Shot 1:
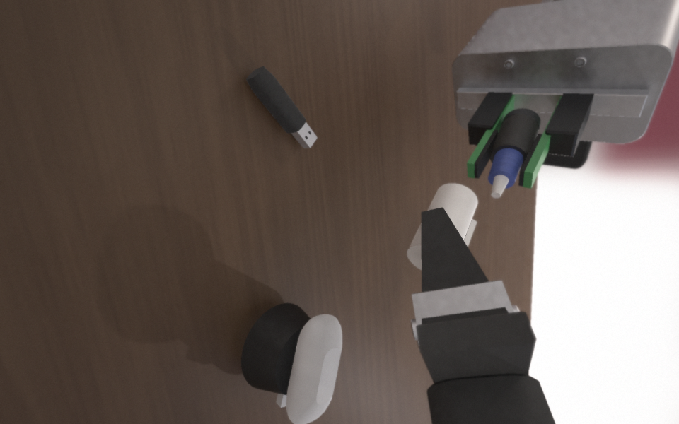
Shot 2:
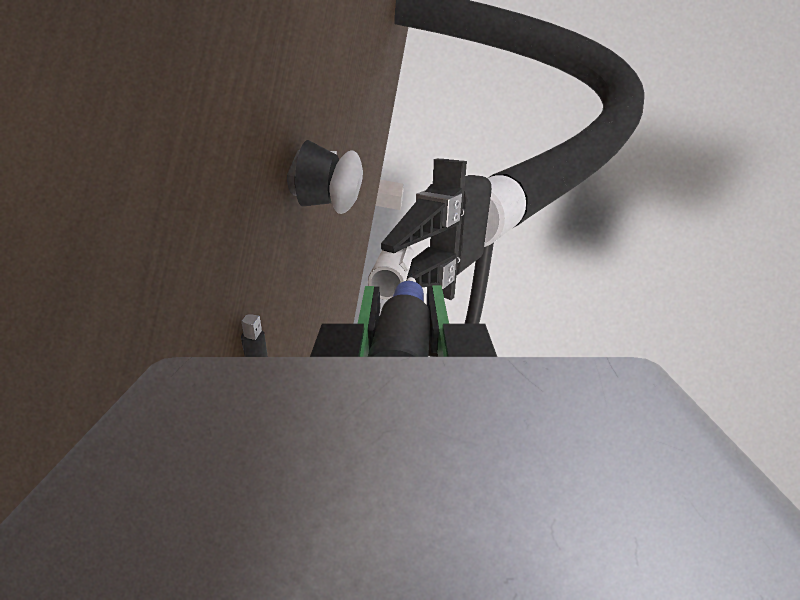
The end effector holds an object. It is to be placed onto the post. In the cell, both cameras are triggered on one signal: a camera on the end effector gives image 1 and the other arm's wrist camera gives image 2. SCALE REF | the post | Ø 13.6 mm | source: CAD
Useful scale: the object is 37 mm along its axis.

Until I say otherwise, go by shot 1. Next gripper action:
Swing the object's back end 4° away from the camera, pivoting on its leading end. Move the object 15.5 mm right and 5.1 mm away from the camera. Then guide it straight on.
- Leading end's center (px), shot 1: [456, 198]
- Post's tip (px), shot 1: [495, 195]
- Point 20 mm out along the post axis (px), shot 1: [484, 226]
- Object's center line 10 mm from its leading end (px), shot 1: [450, 213]
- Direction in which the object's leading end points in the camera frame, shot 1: [0.49, -0.70, 0.52]
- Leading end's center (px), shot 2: [385, 283]
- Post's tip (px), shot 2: [411, 281]
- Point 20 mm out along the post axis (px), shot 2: [414, 262]
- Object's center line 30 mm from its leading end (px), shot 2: [394, 261]
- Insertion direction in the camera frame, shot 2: [-0.11, 0.52, -0.85]
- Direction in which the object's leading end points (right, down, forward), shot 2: [-0.12, 0.46, -0.88]
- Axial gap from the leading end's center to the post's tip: 13.5 mm
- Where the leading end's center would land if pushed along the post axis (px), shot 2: [381, 297]
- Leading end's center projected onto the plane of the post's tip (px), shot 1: [465, 178]
